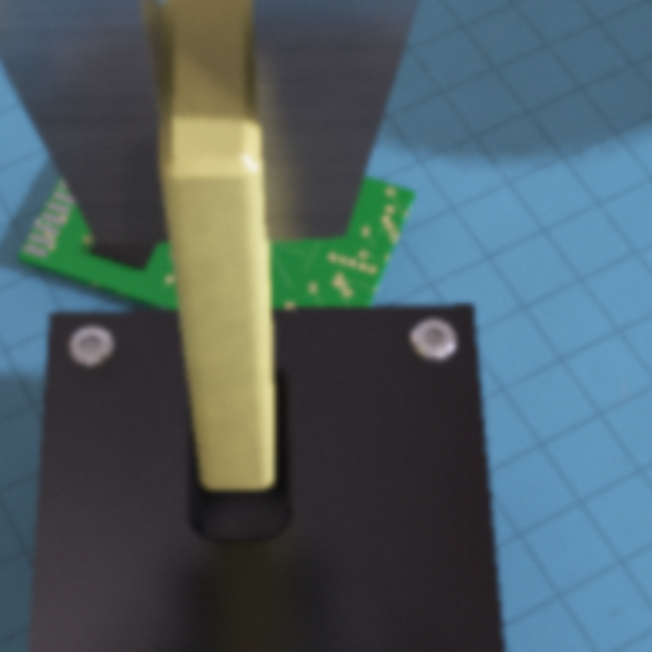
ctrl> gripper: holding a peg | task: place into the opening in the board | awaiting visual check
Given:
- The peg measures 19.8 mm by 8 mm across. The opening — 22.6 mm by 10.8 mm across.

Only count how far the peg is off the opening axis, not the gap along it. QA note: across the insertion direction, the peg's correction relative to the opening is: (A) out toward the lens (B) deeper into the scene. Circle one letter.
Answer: A
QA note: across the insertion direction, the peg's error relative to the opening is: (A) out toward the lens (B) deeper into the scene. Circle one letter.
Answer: B
